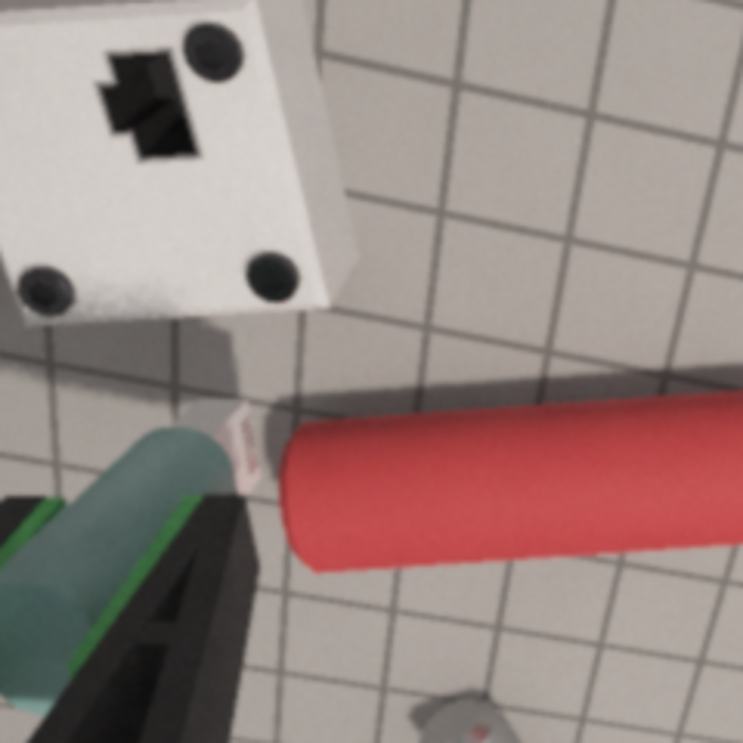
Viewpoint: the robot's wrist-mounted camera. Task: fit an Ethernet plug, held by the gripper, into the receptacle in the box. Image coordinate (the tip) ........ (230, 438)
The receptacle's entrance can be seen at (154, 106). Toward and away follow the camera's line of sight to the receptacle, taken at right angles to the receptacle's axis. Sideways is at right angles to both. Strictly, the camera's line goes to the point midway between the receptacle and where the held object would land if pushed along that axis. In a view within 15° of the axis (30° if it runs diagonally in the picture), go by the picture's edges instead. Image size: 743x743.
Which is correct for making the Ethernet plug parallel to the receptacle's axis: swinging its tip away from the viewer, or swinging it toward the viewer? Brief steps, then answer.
If it were straight, the Ethernet plug would be seen about 35° from end-on
It's seen about 31° from end-on
Its tail end leans 35 - 31 = 4° toward the viewer, so its tip points away from the viewer
So: Toward
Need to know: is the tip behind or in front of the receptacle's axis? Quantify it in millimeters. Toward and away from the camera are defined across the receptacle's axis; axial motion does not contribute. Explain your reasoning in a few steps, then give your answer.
Tip at (230, 438), receptacle at (154, 106)
Gap along the axis ≈ 2.9 mm
Pushed straight in, it lands at (237, 428)
Its miss has a component of 204.8 px away from the viewer
Scale that way ≈ 6.75 px/mm
Offset = 204.8 / 6.75 = 30.3 mm
So: Behind, 30.3 mm
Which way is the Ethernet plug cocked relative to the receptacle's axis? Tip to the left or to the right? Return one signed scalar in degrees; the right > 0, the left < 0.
+6
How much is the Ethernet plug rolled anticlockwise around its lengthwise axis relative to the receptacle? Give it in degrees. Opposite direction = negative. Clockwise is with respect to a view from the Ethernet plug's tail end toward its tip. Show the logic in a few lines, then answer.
Across its tip, its midline runs from (198, 438) to (263, 438)
Matched to the receptacle, that would run from (199, 440) to (262, 436)
So it's rolled about 3° clockwise
So: -3
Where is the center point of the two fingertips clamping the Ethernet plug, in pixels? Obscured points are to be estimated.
(136, 531)
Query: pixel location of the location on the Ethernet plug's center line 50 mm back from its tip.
(52, 636)
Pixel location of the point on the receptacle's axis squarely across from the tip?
(145, 113)
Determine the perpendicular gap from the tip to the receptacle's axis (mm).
43.9 mm
